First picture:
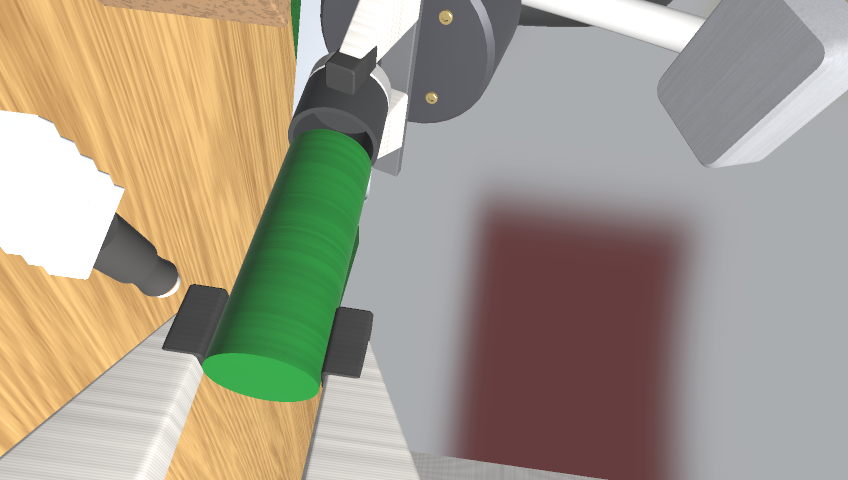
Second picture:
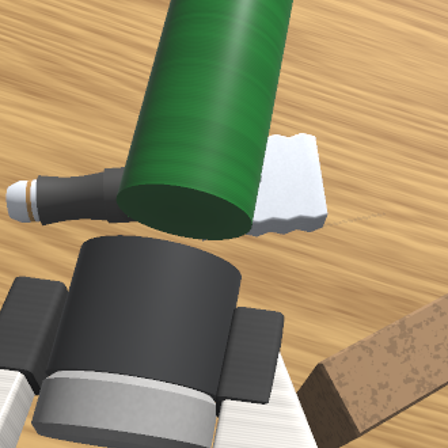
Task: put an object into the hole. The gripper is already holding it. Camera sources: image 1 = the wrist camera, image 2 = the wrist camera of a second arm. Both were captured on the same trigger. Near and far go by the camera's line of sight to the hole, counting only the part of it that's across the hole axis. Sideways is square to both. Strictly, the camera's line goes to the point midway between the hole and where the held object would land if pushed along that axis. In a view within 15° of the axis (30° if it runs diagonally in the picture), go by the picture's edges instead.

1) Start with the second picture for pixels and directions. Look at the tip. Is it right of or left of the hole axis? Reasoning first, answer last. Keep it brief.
Tip at (185,214), hole at (162,265)
Gap along the axis ≈ 9.6 mm
Pushed straight in, it lands at (173,265)
Its miss has a component of 10.6 px right
Scale that way ≈ 5.87 px/mm
Offset = 10.6 / 5.87 = 1.8 mm
Final answer: right

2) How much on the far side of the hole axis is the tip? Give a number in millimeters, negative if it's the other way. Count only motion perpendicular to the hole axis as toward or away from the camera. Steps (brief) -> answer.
The second picture: tip at (185,214), hole at (162,265)
The first picture: tip at (330,162), hole at (333,144)
Let g be the gap along the axis, d the offset away from the second picture's camera, and s the offset to the right in the second picture
s ≈ 1.8 mm
In the second picture it looks 9.6 mm out along the axis: 0.96 g - 0.28 d = 9.6
In the first picture it looks 0.6 mm across the axis (right is positive): -0.91 d - 0.41 s = 0.6
Solving: g = 9.6 mm, d = -1.5 mm
Final answer: -1.5
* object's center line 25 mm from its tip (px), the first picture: (309,228)
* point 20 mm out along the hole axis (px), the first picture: (318,192)
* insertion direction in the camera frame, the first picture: [0.10, -0.78, 0.62]
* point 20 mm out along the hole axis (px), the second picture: (185,164)
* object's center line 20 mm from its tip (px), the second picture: (206,119)
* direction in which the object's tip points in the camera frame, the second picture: [-0.12, 0.90, -0.41]
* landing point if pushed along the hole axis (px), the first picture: (336,140)
